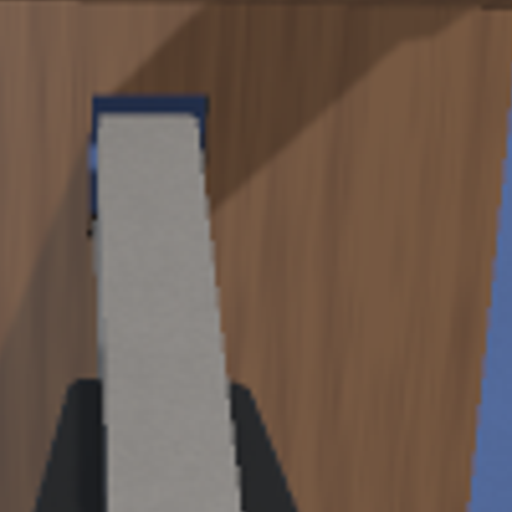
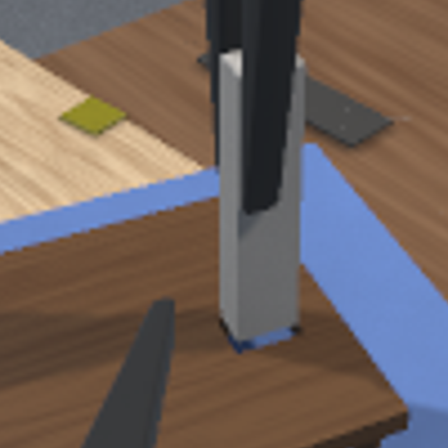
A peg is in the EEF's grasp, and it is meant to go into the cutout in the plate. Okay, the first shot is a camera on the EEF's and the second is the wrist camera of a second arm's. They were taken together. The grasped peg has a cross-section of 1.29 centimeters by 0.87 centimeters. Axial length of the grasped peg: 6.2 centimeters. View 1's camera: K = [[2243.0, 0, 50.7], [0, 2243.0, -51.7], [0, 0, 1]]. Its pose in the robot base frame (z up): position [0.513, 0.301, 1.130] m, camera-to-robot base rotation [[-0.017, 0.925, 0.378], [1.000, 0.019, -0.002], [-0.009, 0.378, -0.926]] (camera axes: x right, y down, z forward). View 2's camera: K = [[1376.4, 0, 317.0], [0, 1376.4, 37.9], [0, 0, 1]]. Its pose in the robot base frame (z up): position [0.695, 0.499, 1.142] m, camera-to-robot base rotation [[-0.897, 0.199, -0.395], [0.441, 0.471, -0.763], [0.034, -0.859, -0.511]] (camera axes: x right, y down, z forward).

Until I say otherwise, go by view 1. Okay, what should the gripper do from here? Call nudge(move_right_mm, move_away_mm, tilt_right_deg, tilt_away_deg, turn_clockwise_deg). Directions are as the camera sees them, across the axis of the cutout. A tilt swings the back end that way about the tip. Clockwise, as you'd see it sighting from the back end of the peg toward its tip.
nudge(0.3, -0.2, 0, 0, 0)
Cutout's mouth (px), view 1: [147, 167]
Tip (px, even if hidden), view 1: [145, 177]
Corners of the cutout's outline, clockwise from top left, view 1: [91, 93], [209, 95], [202, 240], [88, 237]
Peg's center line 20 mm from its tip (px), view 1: [152, 293]
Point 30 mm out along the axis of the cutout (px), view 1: [159, 347]
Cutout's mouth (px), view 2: [260, 326]
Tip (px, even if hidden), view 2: [258, 320]
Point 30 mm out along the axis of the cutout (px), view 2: [262, 208]
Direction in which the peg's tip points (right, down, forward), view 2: [-0.03, 0.86, 0.51]
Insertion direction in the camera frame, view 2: [-0.03, 0.86, 0.51]
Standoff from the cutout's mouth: 1.4 mm
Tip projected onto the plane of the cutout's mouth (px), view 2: [258, 326]
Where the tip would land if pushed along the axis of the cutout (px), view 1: [144, 170]
